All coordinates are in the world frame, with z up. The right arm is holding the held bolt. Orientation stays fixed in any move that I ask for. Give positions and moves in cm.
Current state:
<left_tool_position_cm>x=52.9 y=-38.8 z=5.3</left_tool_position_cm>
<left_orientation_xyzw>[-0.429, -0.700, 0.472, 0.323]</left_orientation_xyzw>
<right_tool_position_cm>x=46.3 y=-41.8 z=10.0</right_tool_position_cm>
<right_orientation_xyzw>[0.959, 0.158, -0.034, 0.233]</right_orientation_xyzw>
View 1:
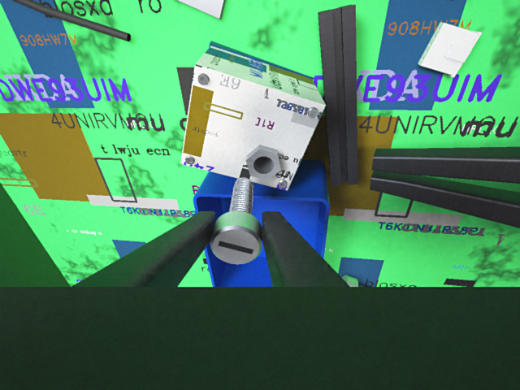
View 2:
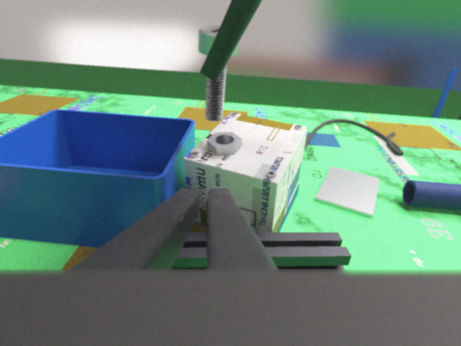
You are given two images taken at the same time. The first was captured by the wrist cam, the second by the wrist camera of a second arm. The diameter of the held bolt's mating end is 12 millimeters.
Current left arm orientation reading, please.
[-0.429, -0.700, 0.472, 0.323]
